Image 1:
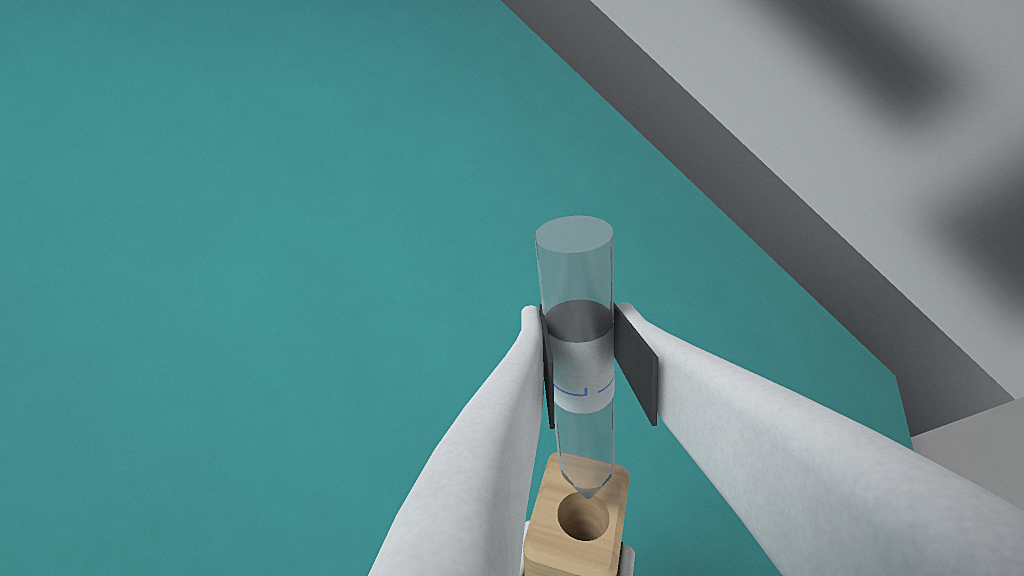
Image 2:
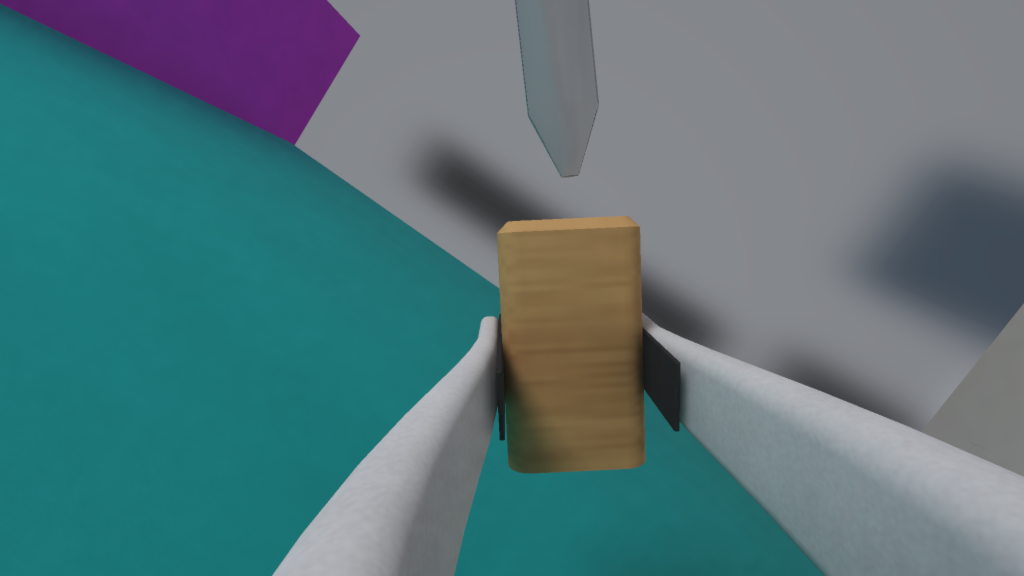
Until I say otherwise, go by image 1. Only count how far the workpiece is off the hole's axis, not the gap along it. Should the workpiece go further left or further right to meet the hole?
left
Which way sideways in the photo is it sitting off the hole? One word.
right
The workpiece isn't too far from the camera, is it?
Yes, it is.
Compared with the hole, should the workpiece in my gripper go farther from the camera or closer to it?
It should go closer to the camera.
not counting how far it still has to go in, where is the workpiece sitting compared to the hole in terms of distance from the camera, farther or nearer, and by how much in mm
farther, 1.4 mm
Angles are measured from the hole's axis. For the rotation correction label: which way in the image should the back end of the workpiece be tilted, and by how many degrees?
Right, 4°
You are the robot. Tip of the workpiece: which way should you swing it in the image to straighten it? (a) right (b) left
b
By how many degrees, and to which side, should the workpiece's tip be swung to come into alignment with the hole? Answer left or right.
4 degrees, left
